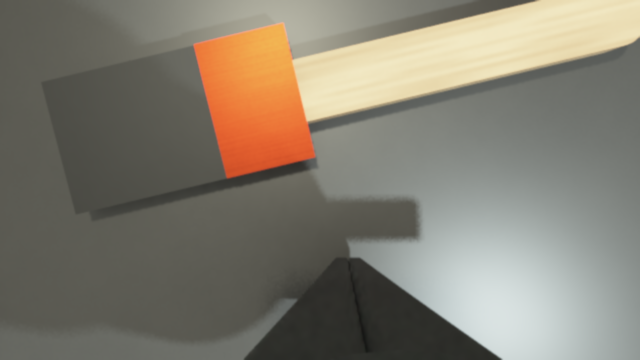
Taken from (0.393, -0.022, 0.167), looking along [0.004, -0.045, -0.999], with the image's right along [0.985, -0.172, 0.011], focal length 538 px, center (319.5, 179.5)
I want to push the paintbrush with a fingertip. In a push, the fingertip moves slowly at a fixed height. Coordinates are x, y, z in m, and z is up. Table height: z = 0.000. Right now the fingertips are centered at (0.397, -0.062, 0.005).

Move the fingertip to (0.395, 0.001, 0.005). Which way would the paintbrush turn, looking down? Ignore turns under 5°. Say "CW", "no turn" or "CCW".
no turn

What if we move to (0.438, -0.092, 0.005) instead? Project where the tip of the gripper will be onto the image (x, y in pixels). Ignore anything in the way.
(495, 355)

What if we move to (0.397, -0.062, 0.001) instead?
(346, 279)

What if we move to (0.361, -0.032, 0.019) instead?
(203, 209)

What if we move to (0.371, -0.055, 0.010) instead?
(260, 278)
